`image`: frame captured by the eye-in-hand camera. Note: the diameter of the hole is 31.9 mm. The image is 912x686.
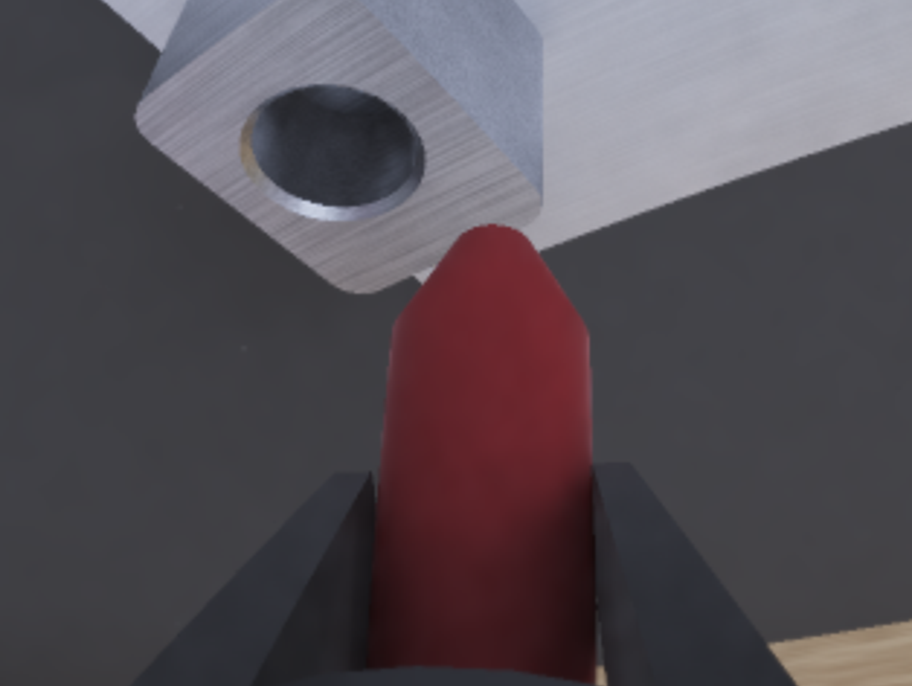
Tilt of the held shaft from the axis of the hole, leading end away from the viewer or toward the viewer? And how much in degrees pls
Toward, 2.7 degrees

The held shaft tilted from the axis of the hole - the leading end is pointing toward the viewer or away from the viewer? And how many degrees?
Toward, 2.7 degrees

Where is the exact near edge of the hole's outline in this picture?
(335, 93)

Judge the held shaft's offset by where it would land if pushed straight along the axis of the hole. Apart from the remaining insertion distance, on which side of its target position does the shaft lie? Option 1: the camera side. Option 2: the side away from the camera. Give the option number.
1

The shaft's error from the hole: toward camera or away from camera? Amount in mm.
Toward camera, 10.4 mm.

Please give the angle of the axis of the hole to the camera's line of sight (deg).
44.1 degrees

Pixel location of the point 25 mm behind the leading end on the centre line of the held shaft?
(489, 381)

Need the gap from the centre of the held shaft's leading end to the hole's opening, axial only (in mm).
27.8 mm

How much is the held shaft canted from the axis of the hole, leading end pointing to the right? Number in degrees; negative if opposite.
-1.1

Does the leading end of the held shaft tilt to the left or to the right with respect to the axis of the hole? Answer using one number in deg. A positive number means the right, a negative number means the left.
-1.1

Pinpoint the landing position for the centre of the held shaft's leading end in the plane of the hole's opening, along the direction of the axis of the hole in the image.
(499, 137)

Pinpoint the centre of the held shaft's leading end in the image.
(493, 249)

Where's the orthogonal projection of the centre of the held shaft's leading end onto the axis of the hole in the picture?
(308, 268)

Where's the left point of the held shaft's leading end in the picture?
(454, 245)

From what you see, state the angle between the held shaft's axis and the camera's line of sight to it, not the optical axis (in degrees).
51.4 degrees

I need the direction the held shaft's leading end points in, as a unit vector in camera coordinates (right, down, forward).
[0.00, -0.91, 0.42]

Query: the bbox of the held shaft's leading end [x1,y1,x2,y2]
[453, 224, 532, 273]

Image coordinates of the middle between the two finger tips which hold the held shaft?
(484, 516)
